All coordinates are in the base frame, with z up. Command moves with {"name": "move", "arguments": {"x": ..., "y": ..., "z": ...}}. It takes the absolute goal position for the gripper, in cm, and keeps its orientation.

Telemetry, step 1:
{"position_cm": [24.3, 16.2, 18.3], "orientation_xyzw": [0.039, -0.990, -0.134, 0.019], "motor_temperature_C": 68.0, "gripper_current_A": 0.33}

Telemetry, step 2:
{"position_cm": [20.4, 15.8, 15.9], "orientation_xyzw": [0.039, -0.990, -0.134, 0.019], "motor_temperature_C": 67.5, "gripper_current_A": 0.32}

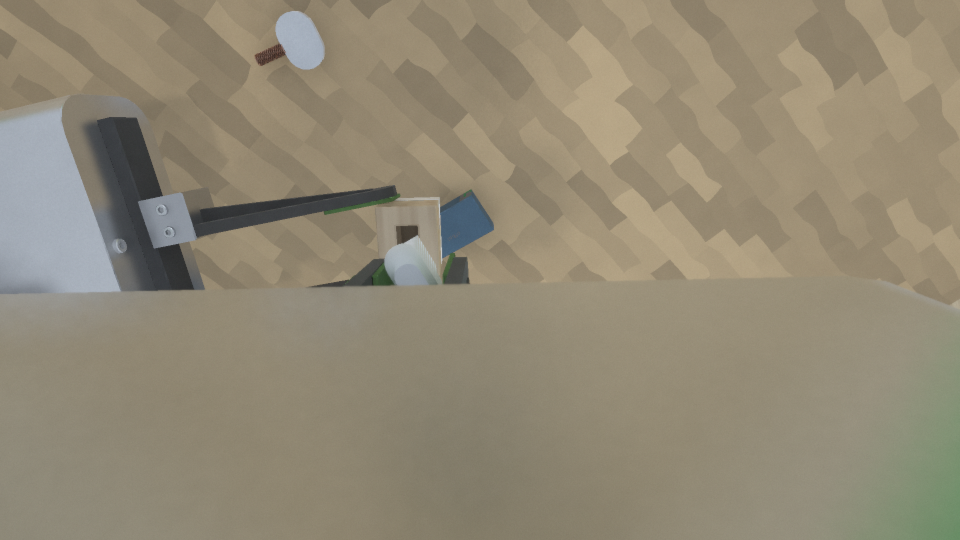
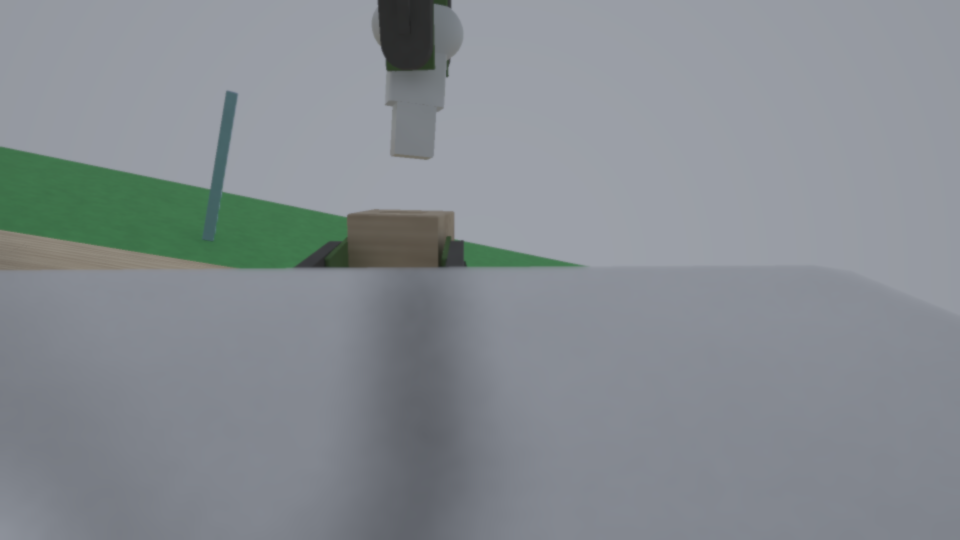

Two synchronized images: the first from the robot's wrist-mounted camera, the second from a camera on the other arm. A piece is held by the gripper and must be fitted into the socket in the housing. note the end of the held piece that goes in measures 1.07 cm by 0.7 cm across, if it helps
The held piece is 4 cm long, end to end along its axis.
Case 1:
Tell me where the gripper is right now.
[20.4, 15.8, 15.9]
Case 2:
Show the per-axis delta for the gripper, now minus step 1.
[-3.9, -0.4, -2.4]
